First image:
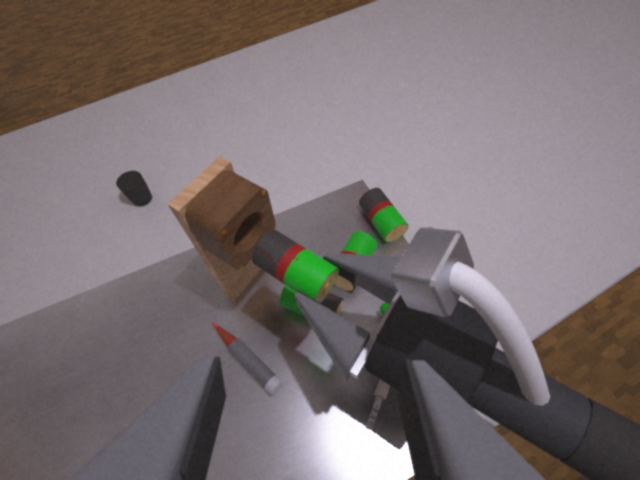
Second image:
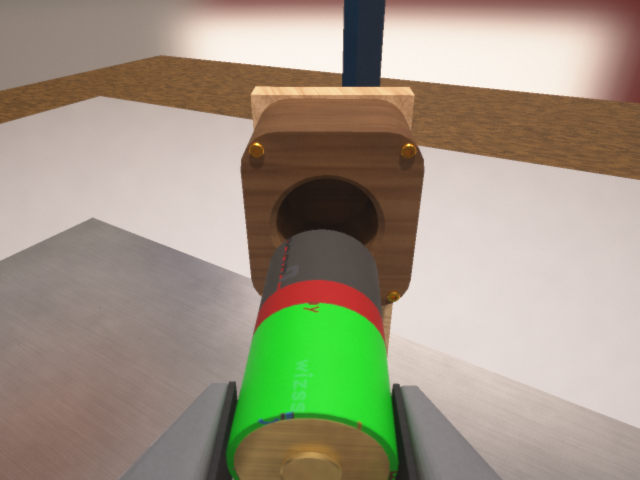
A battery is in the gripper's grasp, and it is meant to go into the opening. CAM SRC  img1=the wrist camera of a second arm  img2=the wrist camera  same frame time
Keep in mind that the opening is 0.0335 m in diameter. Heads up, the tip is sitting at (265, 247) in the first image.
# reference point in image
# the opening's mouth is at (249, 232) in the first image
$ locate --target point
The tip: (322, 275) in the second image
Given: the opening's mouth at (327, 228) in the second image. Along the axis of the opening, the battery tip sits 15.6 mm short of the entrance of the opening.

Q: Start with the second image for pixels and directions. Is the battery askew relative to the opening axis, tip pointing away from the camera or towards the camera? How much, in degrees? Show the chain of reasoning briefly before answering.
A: If it were straight, the battery would be seen about 36° from end-on
It's seen about 37° from end-on
Its back end leans 37 - 36 = 1° away from the camera, so its tip points towards the camera
Answer: towards, 1°

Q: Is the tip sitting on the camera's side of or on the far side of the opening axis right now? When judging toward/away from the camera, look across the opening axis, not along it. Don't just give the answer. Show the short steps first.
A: The second image: tip at (322, 275), opening at (327, 228)
The first image: tip at (265, 247), opening at (249, 232)
Let g be the gap along the axis, d the offset away from the second image's camera, and s the offset to the right in the second image
s ≈ -1.0 mm
In the second image it looks 14.2 mm out along the axis: 0.5 g + 0.87 d + 0.01 s = 14.2
In the first image it looks 16.8 mm out along the axis: 0.88 g + 0.45 d + 0.18 s = 16.8
Solving: g = 15.5 mm, d = 7.4 mm
Answer: far side
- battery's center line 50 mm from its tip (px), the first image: (315, 279)
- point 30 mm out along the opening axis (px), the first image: (279, 249)
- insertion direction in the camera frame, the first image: [-0.82, -0.47, 0.33]
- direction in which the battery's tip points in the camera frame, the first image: [-0.81, -0.49, 0.32]
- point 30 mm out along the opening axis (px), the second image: (326, 284)
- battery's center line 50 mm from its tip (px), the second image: (314, 418)
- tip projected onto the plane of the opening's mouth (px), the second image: (323, 247)
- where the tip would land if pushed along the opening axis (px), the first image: (250, 238)

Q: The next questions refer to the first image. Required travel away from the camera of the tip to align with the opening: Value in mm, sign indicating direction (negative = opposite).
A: -6.5
